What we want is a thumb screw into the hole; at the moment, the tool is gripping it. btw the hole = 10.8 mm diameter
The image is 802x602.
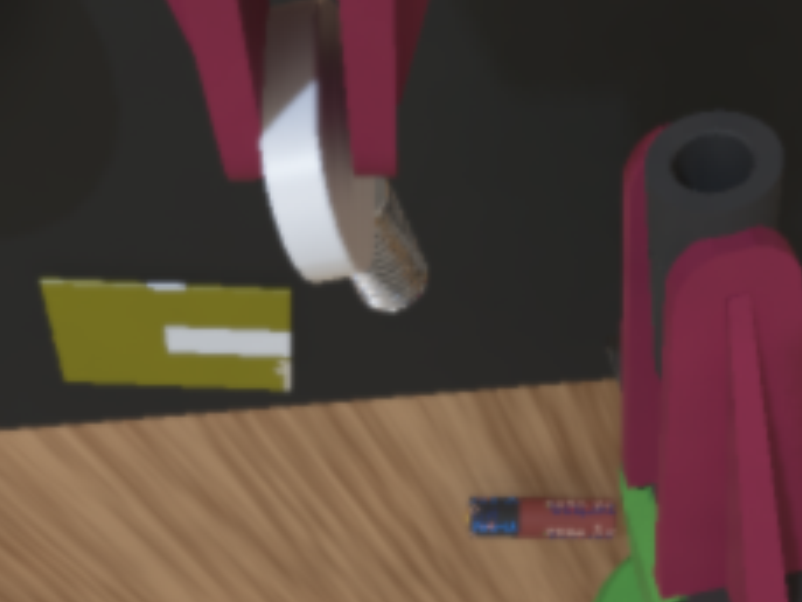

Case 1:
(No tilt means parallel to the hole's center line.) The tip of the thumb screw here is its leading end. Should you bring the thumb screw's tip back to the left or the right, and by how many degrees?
The left, 3°
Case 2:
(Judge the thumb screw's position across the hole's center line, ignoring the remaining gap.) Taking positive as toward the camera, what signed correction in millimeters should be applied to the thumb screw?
-13 mm
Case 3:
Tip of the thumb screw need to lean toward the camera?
Yes
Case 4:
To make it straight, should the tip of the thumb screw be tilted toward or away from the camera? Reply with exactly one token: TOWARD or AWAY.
TOWARD
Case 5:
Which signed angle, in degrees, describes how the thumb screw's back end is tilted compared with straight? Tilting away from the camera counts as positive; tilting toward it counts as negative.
-7°
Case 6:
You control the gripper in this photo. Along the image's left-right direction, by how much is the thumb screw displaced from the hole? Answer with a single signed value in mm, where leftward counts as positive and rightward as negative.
+45 mm
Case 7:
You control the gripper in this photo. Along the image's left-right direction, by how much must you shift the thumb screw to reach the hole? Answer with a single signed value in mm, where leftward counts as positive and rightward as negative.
-45 mm
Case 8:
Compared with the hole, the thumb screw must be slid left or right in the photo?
Right
